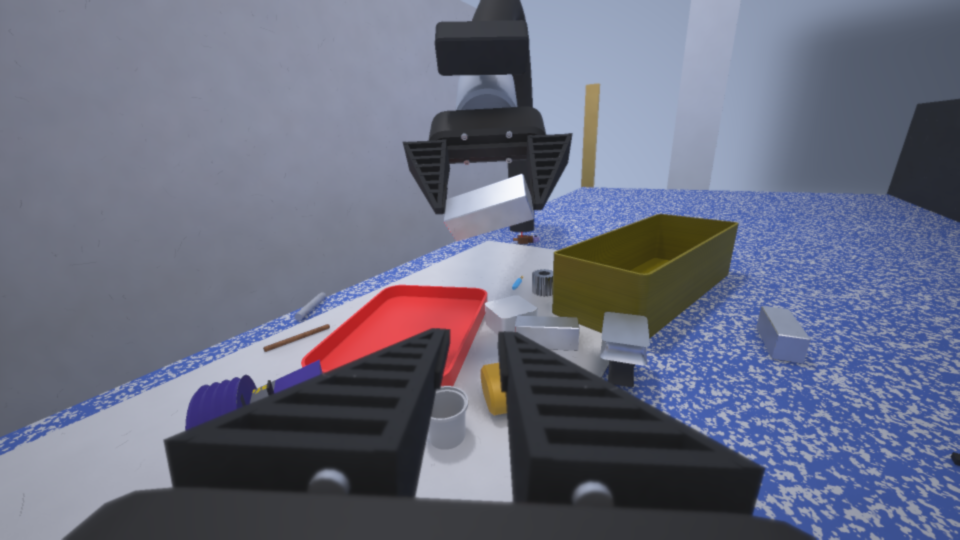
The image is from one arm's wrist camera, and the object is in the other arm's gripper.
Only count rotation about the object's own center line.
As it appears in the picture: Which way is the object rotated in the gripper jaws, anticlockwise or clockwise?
Anticlockwise
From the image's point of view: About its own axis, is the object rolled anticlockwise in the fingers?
Yes
